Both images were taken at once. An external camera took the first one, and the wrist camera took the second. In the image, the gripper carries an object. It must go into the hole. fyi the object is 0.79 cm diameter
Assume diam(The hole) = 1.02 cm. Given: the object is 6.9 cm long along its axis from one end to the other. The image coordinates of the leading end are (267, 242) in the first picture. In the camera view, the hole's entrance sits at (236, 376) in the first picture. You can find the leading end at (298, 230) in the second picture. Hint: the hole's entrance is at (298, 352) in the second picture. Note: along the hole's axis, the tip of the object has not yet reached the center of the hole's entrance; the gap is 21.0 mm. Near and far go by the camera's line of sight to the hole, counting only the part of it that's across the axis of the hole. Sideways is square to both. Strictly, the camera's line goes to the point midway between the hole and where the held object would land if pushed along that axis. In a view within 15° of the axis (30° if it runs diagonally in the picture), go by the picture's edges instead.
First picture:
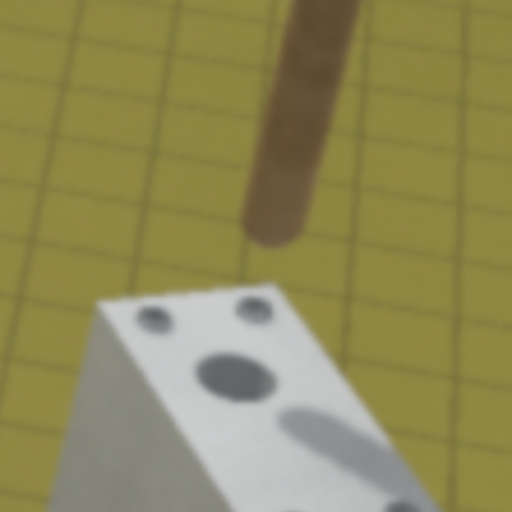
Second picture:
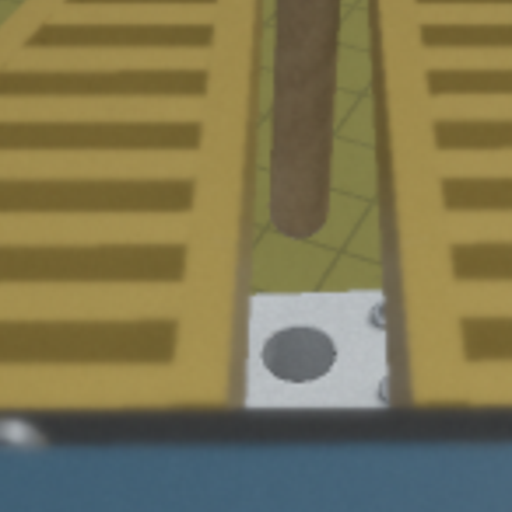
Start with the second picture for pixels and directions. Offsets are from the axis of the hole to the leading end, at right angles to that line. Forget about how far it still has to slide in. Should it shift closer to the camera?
Yes

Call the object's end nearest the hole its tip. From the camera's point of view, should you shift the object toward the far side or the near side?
The near side

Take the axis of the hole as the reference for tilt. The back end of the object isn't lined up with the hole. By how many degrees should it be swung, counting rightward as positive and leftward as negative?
-2°

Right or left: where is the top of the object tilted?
right
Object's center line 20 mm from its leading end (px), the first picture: (301, 101)
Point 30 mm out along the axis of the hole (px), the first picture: (291, 180)
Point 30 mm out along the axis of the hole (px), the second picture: (298, 182)
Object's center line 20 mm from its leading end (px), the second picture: (303, 107)
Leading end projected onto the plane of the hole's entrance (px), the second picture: (298, 347)
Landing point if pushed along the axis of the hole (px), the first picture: (229, 377)

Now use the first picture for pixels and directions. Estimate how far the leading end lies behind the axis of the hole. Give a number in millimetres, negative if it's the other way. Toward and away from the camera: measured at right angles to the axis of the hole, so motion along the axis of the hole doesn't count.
-1
